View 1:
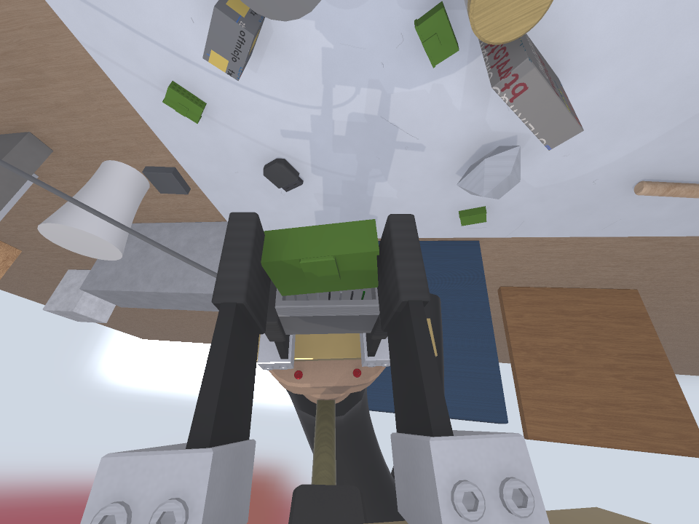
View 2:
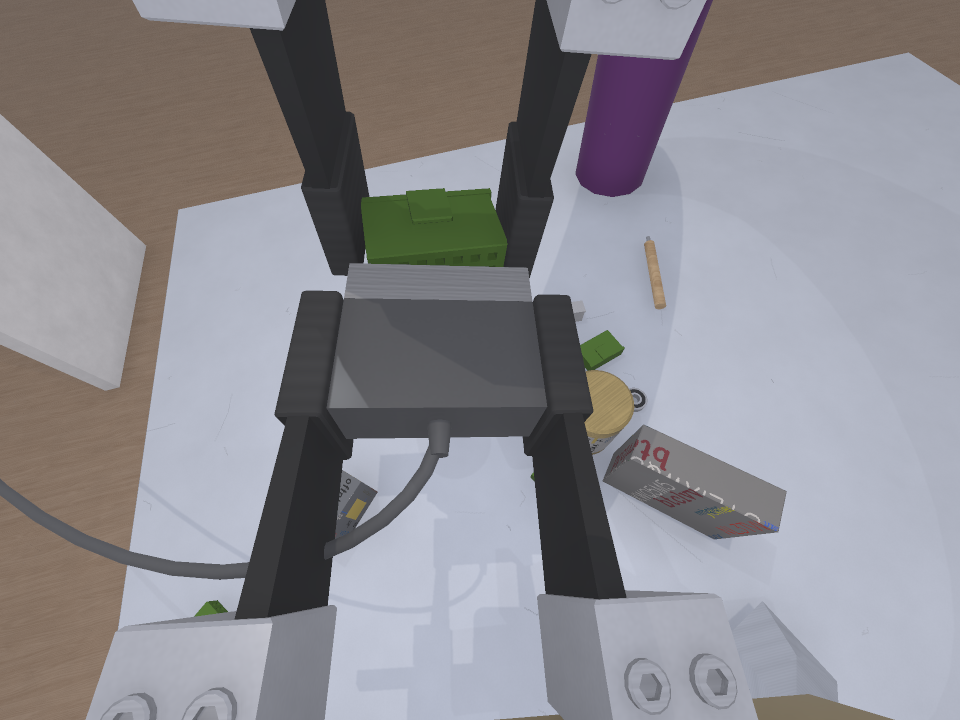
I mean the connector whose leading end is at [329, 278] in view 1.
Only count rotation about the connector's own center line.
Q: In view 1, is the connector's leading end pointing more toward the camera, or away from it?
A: away

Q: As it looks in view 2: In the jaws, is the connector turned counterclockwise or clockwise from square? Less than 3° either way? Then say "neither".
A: neither
